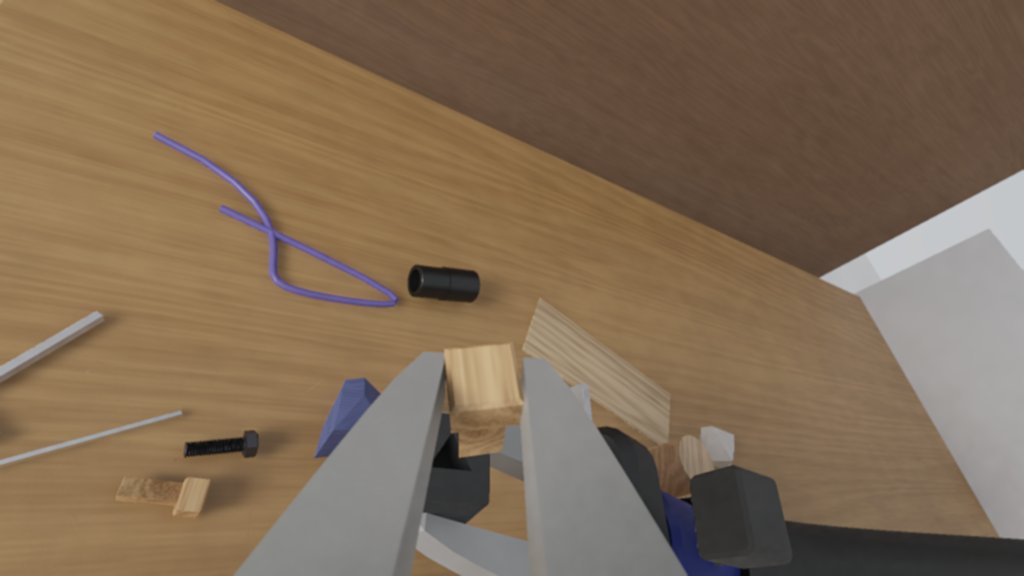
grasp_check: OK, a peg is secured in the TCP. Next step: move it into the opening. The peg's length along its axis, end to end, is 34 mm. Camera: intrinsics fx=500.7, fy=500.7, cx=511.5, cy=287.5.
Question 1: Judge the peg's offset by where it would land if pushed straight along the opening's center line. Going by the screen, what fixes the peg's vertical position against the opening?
Bring it higher
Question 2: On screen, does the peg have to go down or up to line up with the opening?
Up
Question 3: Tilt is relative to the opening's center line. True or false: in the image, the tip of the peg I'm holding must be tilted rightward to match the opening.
False
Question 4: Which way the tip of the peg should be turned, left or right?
It should be turned to the left.
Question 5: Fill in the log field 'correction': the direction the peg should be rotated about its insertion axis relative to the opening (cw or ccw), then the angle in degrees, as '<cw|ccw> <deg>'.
cw 8
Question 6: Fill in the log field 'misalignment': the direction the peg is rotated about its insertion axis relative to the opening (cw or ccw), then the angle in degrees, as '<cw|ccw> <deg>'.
ccw 8
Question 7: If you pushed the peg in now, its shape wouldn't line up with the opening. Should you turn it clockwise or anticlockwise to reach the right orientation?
Turn it clockwise.
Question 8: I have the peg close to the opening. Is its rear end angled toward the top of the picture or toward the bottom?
Top
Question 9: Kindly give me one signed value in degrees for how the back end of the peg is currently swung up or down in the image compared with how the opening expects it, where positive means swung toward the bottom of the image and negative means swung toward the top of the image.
-2°
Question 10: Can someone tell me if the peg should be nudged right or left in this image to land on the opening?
It should be nudged left.
